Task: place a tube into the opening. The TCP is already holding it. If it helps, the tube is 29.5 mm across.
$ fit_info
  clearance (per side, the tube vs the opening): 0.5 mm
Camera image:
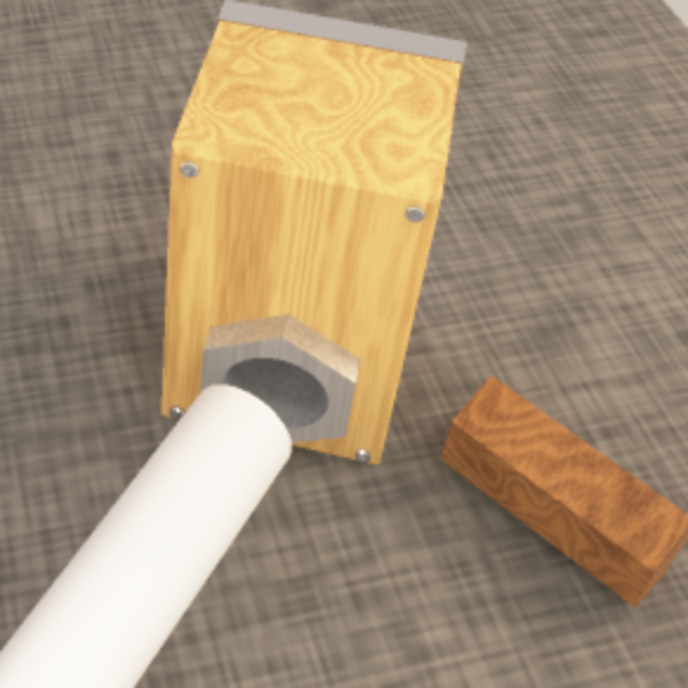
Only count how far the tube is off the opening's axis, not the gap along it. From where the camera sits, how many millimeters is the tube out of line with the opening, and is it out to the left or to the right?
6.2 mm, to the left

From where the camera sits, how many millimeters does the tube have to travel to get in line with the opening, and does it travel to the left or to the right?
6.2 mm, to the right

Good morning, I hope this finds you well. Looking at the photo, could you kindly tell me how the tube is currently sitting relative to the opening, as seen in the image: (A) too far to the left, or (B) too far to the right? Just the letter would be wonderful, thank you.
A

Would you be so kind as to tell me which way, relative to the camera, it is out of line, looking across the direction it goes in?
Toward the camera

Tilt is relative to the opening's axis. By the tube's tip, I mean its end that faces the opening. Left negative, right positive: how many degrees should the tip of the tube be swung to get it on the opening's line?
-18°

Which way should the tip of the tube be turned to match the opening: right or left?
Left

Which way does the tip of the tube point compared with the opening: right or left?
Right
